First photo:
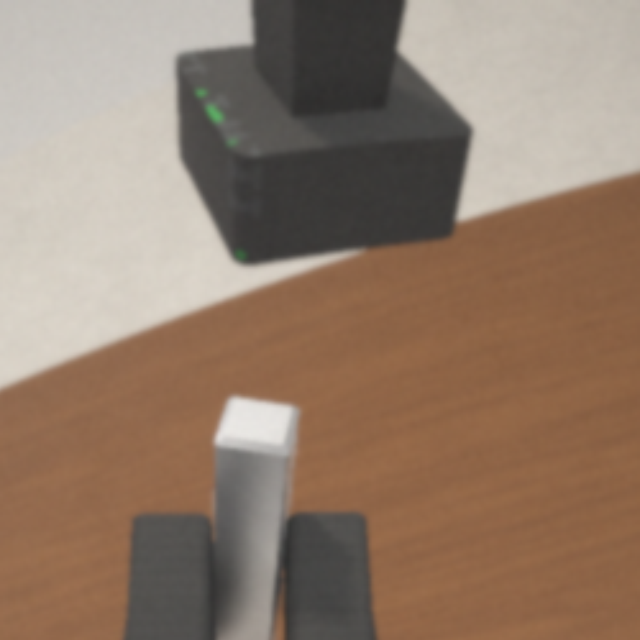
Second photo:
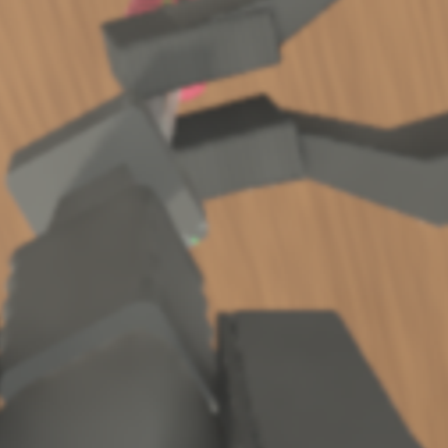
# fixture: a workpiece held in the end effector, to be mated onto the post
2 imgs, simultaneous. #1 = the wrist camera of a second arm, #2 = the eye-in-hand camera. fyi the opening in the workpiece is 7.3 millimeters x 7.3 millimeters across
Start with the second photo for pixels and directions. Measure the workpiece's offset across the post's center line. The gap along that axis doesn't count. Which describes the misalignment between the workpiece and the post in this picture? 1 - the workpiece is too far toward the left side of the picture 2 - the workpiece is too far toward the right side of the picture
1
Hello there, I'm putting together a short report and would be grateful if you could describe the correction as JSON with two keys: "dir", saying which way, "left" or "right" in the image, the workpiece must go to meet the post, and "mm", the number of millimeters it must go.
{"dir": "right", "mm": 2.3}
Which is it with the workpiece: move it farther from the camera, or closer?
Move it farther from the camera, 2.3 mm.
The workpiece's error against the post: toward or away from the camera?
Toward
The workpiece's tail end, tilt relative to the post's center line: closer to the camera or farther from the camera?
closer
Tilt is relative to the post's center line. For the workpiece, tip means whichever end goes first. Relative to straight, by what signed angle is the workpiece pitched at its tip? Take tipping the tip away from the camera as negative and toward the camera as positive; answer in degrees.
-2°
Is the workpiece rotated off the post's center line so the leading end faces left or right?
left
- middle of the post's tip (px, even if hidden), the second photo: (135, 153)
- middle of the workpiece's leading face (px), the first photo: (311, 191)
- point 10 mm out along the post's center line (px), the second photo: (129, 175)
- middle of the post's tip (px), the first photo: (258, 420)
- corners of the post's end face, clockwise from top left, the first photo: (232, 396), (295, 405), (285, 447), (220, 437)
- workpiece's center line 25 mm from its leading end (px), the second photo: (107, 251)
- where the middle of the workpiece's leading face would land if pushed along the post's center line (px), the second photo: (123, 131)
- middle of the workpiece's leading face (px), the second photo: (107, 183)
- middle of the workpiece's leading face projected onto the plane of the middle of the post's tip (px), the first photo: (292, 415)
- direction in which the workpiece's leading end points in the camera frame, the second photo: [0.00, -0.20, 0.98]
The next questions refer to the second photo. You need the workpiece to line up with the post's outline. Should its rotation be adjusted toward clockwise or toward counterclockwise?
It should be adjusted toward clockwise.
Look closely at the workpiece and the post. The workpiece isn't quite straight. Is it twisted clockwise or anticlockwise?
anticlockwise
